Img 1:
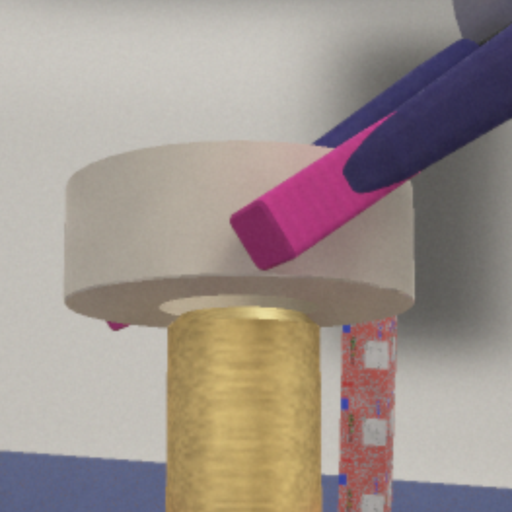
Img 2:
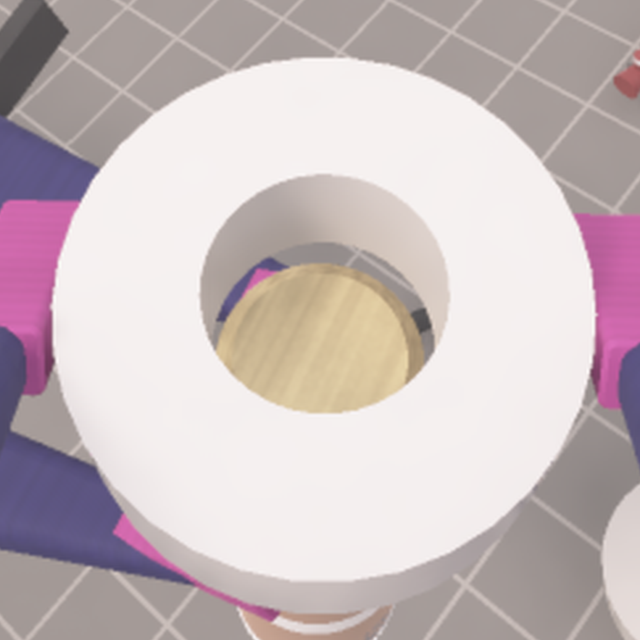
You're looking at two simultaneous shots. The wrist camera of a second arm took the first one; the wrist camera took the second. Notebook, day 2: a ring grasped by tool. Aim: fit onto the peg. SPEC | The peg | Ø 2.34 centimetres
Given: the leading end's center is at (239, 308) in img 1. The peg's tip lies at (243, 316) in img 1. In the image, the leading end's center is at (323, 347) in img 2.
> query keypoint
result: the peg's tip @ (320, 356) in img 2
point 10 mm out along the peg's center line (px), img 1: (243, 252)
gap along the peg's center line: 0.0013 m
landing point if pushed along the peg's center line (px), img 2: (323, 351)
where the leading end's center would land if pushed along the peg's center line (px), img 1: (239, 316)

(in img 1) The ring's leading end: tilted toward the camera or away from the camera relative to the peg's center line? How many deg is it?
0 deg

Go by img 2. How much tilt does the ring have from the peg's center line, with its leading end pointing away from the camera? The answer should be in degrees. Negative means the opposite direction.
0
